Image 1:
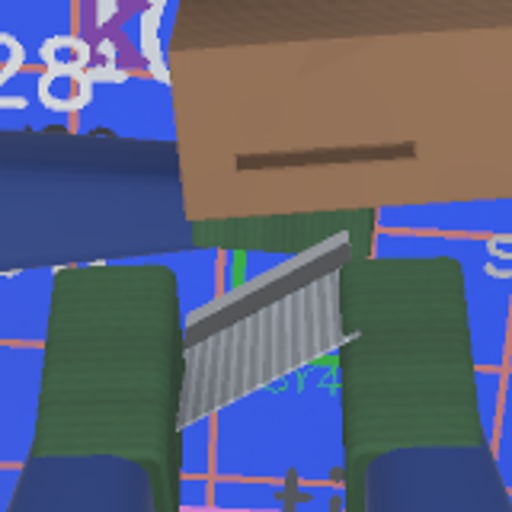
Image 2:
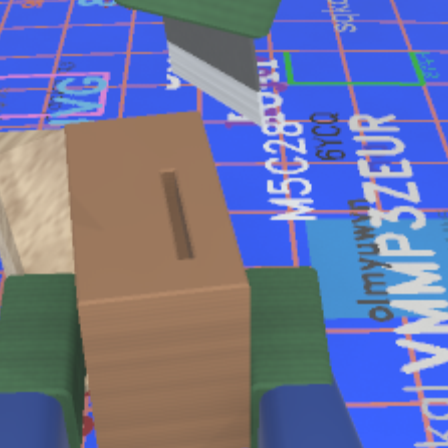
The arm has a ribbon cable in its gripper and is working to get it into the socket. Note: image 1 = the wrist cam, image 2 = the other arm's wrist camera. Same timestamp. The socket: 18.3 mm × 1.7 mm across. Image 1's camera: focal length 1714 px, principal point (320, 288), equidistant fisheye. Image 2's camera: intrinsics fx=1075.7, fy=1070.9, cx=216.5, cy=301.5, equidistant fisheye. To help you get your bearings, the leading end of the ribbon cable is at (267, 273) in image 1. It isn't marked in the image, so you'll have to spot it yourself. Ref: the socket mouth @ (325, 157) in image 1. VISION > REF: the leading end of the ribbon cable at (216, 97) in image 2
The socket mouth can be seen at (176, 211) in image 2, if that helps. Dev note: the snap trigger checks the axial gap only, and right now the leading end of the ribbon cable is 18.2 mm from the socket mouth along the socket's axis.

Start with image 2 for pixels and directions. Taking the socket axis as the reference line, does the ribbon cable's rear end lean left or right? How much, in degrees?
7° left
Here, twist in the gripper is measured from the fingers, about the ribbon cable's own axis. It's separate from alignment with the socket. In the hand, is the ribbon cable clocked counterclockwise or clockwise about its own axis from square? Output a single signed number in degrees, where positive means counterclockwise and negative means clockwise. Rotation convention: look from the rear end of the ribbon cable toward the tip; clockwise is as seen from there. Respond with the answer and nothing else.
28
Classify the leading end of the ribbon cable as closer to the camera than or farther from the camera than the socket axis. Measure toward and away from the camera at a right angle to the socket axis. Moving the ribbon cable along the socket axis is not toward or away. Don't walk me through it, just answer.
Closer
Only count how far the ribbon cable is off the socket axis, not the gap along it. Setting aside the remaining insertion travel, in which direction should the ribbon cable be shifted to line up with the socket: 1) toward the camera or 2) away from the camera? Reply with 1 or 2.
2
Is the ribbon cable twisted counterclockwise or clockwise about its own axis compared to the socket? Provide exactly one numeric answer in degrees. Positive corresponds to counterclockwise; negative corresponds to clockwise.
25
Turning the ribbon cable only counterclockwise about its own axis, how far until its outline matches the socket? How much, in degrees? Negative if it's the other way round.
-25
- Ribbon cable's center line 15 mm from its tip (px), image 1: (265, 328)
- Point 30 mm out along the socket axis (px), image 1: (330, 282)
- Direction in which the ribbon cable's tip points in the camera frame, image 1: [-0.02, -0.32, 0.95]
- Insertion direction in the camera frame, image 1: [-0.01, -0.43, 0.90]
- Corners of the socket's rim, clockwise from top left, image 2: (160, 170), (174, 169), (194, 256), (179, 258)
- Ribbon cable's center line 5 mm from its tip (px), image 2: (209, 55)
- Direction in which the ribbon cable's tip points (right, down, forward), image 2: [0.14, 0.76, 0.63]
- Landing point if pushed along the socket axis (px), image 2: (219, 237)
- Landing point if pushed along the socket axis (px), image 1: (270, 199)
